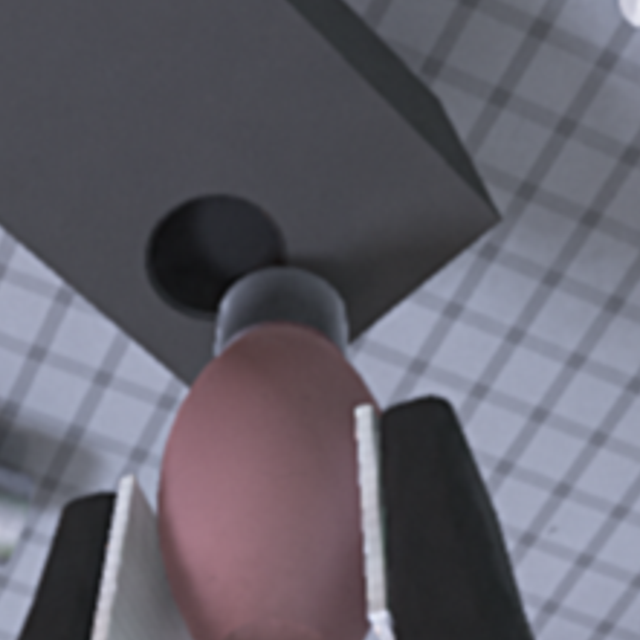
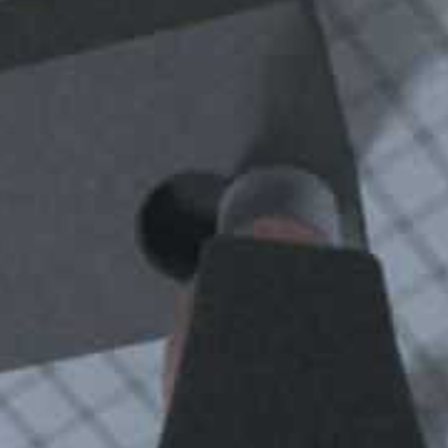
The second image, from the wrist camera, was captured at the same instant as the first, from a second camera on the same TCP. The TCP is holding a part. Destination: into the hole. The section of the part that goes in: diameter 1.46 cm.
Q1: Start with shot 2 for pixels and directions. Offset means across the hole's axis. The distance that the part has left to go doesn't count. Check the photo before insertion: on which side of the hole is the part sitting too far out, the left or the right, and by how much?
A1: The right, 10 mm
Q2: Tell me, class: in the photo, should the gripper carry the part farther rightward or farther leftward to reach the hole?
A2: It should carry it farther leftward.
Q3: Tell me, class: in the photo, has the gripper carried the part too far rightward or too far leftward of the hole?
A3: It has carried it too far rightward.
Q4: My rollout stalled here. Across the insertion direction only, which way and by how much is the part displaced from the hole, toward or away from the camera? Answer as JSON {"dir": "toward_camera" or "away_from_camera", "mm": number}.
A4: {"dir": "toward_camera", "mm": 4}
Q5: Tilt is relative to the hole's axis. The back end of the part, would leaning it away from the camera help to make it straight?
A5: No
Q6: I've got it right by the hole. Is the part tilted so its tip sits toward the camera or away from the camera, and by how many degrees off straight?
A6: Tip toward the camera, 6°
